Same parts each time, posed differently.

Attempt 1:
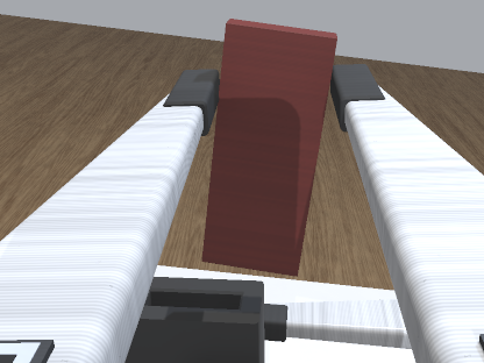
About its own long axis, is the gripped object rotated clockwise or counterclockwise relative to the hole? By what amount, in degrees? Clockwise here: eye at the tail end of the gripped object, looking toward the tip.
0°
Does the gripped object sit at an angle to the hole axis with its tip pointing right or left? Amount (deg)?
8° left
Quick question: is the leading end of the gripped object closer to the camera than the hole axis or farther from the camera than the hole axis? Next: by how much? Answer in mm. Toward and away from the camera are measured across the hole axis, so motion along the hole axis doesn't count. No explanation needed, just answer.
3.9 mm closer
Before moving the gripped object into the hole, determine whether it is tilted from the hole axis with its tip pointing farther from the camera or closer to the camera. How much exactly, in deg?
1° farther
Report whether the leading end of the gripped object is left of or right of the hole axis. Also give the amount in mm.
17.1 mm right
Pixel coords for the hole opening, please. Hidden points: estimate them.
(193, 298)

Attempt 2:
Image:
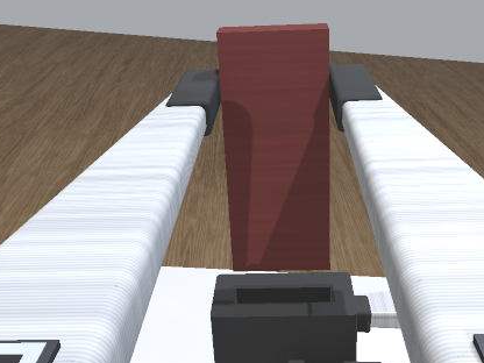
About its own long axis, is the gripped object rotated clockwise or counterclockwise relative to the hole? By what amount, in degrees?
0°
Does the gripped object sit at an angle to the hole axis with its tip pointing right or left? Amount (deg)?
0°
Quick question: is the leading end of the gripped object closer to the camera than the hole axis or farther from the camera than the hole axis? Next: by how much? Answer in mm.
0.1 mm closer
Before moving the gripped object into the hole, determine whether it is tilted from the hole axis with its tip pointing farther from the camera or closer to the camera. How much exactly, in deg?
0°
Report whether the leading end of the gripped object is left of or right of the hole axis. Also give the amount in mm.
0.2 mm left
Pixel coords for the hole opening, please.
(283, 293)

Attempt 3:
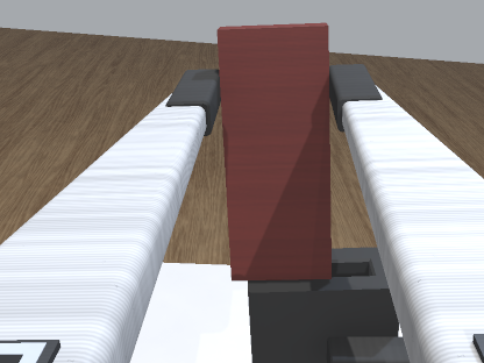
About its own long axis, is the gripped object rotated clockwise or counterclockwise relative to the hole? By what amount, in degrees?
1° clockwise
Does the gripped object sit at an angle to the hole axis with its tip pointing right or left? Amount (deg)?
0°
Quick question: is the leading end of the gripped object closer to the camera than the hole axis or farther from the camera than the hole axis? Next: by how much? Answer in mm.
3.3 mm closer
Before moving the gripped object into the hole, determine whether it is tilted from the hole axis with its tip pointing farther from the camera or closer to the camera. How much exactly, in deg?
6° closer
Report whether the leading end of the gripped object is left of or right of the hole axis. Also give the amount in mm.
11.1 mm left
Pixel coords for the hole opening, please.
(321, 268)

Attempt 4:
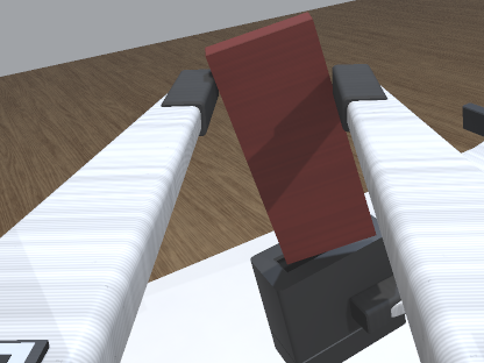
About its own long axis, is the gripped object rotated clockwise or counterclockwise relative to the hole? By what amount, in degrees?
21° clockwise
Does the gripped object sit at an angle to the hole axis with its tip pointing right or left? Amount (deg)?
6° right
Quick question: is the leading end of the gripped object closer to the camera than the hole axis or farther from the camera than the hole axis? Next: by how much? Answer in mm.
5.9 mm closer
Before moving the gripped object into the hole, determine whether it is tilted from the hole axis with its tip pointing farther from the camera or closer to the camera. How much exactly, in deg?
3° farther
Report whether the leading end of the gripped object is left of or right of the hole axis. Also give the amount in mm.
2.7 mm right
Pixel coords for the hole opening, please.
(320, 244)

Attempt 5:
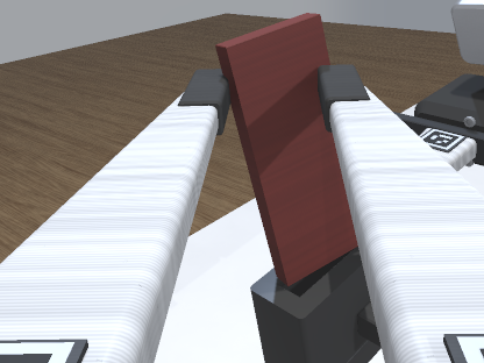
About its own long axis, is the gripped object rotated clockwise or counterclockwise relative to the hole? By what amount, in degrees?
14° clockwise
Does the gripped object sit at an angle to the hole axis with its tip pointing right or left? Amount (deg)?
5° right
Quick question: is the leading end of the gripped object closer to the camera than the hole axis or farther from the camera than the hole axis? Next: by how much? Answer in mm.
0.1 mm closer
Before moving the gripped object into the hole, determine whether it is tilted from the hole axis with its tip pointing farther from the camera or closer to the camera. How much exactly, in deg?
4° closer
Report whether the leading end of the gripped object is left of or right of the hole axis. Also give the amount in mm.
0.1 mm left
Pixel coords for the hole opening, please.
(322, 261)

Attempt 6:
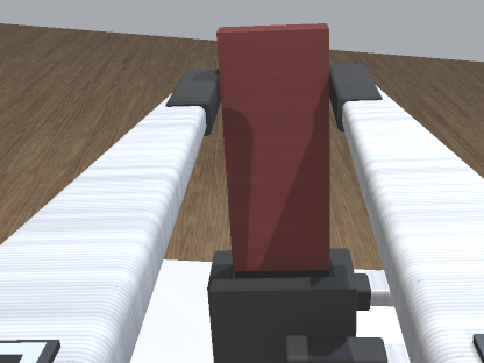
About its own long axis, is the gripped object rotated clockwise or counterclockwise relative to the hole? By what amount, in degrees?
0°
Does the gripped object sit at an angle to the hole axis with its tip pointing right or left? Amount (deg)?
0°
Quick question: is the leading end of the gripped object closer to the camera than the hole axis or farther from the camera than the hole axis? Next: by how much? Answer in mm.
0.0 mm
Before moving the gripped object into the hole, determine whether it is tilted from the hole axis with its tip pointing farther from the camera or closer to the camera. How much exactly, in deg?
0°
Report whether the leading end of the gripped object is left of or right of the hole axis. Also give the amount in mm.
0.0 mm
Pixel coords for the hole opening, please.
(281, 268)

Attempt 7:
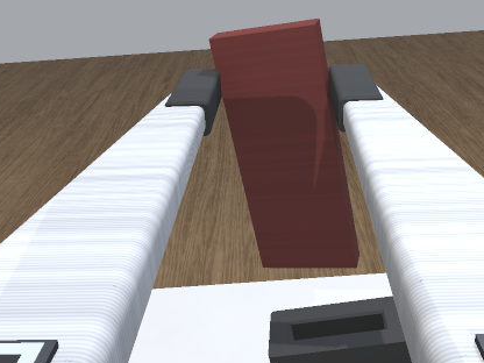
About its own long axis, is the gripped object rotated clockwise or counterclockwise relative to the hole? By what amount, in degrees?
13° clockwise
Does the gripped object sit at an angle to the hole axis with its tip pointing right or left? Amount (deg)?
0°
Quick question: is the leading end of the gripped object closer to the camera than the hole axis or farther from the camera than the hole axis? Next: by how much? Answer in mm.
0.6 mm closer
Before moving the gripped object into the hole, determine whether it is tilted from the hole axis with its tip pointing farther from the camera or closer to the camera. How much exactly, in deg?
0°
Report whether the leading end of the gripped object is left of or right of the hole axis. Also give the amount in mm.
3.7 mm left
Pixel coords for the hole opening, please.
(336, 325)

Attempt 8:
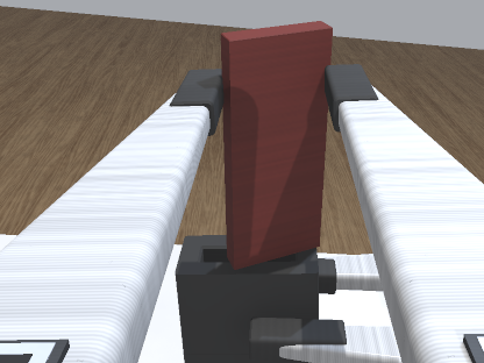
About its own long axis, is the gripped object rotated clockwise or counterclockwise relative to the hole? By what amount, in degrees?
24° counterclockwise
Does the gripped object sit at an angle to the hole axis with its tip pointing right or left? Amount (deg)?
2° left
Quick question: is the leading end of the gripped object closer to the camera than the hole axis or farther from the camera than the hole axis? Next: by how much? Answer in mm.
0.5 mm closer
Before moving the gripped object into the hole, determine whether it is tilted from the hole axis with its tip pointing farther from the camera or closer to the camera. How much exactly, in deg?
5° farther
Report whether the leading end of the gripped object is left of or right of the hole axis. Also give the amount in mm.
7.6 mm right
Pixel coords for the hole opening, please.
(248, 253)
